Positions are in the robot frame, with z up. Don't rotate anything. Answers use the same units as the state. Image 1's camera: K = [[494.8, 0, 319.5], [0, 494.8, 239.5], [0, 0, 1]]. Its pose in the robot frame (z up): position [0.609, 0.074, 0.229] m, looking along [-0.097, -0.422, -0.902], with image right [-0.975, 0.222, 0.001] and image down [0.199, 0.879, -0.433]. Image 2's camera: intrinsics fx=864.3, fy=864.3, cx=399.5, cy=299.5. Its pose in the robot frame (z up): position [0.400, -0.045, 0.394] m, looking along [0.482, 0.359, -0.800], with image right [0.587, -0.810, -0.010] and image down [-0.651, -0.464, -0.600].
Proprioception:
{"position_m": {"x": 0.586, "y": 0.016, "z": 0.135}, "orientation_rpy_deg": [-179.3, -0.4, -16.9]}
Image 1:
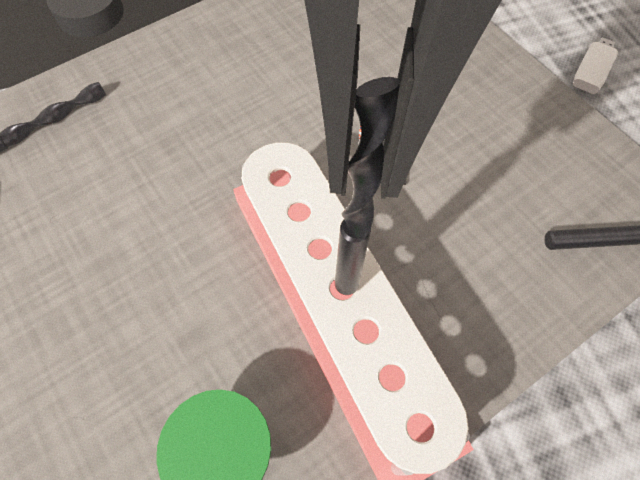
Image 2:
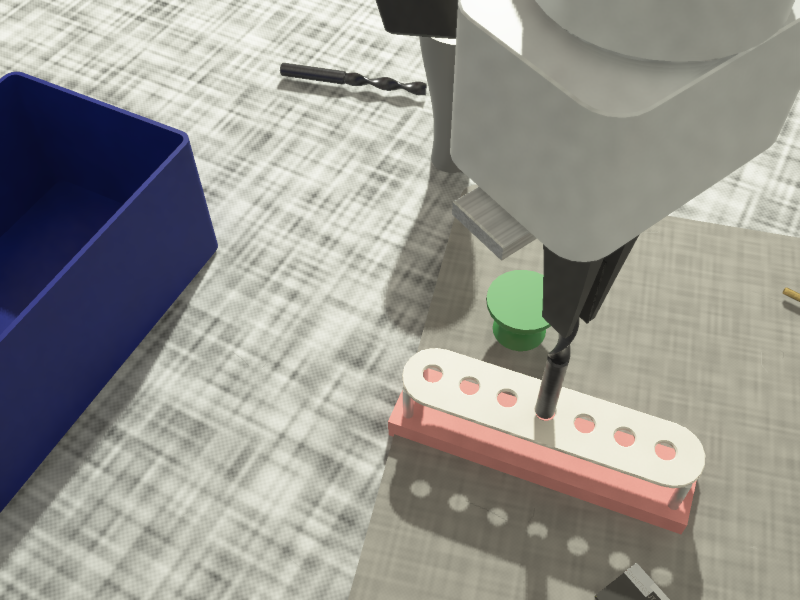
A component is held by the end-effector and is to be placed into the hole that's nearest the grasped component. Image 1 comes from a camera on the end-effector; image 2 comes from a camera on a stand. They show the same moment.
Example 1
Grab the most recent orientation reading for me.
[-179.3, -0.4, -16.9]
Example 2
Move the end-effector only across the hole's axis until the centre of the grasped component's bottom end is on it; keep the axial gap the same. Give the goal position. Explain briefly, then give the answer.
Now at {"x": 0.586, "y": 0.016, "z": 0.135}
Move by {"x": 0.001, "y": 0.000, "z": 0.000}
x: 0.586 + 0.001 = 0.587
y: 0.016 + 0.000 = 0.016
z: 0.135 + 0.000 = 0.135
=> {"x": 0.587, "y": 0.016, "z": 0.135}
